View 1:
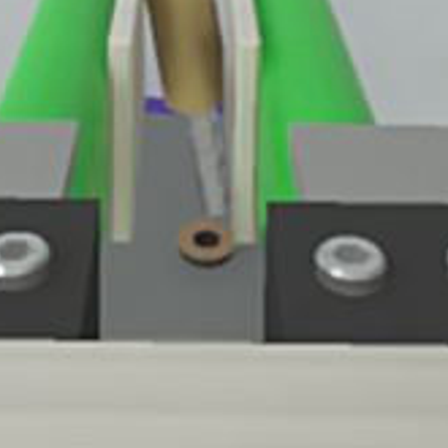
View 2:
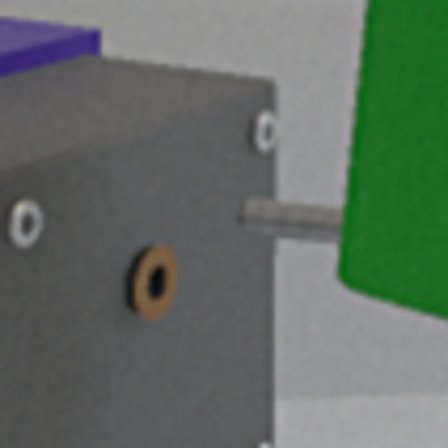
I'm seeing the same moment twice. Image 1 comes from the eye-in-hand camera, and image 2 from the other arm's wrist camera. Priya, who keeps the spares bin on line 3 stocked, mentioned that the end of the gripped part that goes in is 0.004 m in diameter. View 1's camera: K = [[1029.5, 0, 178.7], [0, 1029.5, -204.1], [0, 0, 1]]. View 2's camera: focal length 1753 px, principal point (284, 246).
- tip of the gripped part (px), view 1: (217, 210)
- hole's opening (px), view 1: (206, 239)
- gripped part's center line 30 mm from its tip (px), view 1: (182, 11)
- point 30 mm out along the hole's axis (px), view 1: (209, 56)
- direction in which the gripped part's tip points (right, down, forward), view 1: [0.16, 0.95, 0.26]
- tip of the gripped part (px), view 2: (244, 215)
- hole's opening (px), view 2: (157, 282)
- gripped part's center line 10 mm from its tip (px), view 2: (329, 225)
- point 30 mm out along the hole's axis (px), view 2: (386, 330)
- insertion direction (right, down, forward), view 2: [-0.86, -0.16, 0.49]
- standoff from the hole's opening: 12.6 mm
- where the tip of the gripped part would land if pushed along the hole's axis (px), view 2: (150, 199)
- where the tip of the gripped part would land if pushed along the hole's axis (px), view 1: (215, 288)

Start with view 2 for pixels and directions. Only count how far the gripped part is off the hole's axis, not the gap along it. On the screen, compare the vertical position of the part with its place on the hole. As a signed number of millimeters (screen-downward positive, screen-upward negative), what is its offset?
-9.2 mm

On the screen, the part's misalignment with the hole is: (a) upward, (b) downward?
(a) upward

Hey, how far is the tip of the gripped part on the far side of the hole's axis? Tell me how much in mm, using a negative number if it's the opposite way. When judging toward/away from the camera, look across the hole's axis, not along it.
-4.6

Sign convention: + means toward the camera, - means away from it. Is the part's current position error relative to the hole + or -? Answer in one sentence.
The error is +.

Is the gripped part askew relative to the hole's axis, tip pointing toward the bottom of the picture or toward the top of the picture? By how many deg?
down, 4°

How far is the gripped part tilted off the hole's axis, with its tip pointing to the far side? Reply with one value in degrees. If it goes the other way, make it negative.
-9

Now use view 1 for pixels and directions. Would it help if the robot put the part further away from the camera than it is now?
Yes

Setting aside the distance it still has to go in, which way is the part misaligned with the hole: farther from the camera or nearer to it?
Nearer
